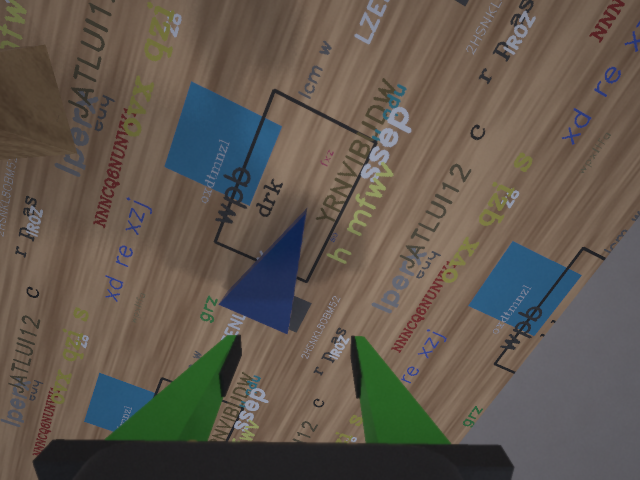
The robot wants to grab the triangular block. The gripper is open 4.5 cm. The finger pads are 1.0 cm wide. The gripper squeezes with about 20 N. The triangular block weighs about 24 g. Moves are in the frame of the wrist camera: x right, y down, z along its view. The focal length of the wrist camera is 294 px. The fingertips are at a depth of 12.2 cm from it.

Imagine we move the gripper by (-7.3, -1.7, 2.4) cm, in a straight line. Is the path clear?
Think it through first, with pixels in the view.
Path of the gripper's tip: (296, 344) to (151, 293)
Height above the table: 6.2 cm to 3.5 cm
Nothing is in the way.
Answer: Yes

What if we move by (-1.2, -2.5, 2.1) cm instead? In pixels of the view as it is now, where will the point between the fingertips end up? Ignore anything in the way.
(274, 278)

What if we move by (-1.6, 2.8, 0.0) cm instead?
(257, 412)
